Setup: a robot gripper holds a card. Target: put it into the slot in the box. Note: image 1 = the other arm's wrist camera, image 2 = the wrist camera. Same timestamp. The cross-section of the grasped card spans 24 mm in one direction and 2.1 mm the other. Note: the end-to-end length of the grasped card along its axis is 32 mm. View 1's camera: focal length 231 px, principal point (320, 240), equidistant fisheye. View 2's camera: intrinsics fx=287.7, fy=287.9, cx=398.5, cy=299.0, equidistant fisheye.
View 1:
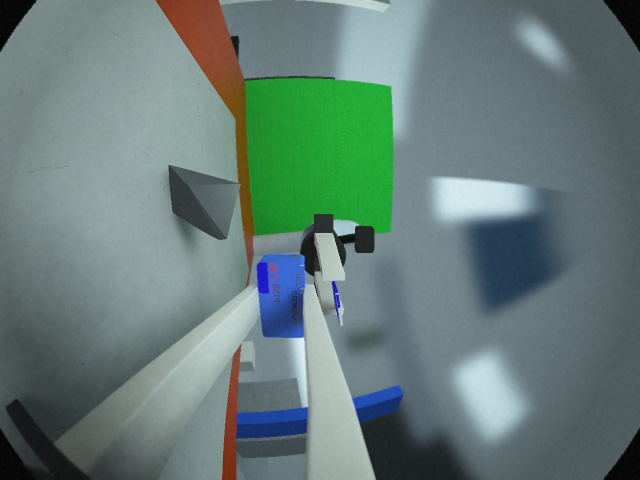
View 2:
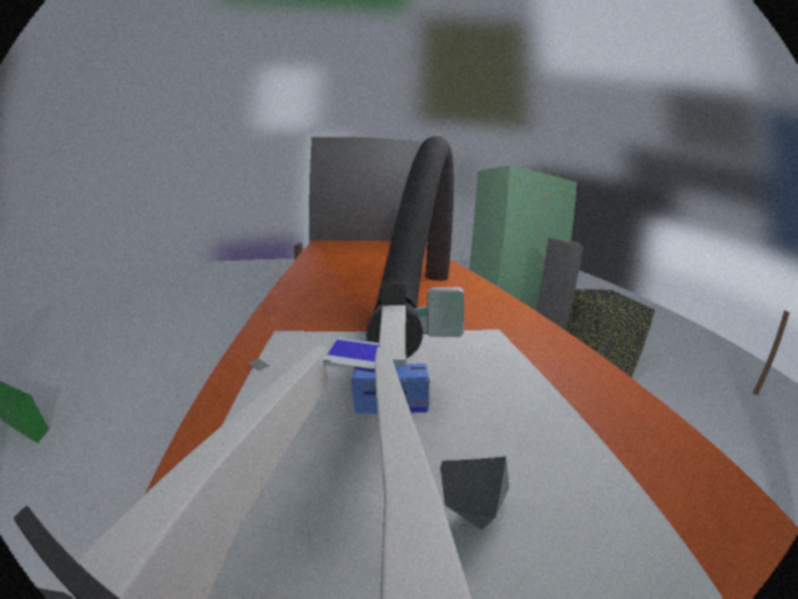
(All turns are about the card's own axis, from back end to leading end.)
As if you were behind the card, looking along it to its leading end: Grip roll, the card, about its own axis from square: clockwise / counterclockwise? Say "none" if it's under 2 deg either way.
Clockwise
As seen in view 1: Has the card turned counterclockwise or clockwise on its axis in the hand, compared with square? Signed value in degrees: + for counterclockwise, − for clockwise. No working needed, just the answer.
9
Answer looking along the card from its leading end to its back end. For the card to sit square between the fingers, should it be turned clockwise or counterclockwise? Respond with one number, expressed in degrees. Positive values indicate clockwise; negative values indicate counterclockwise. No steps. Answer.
9
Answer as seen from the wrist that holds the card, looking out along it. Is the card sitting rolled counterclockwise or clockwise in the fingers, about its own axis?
Clockwise
